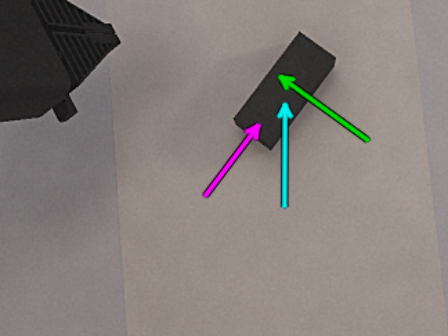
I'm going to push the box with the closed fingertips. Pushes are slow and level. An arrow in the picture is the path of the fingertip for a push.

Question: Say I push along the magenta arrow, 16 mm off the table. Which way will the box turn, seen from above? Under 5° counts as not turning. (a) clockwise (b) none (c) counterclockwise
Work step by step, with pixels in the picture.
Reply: The push goes from (205, 195) to (258, 126).
In the picture, it goes mostly up.
The center of mass is at (285, 91).
The push's line passes through the center of mass.
Pushing up, through the center of mass, slides it with almost no turn.
Answer: b
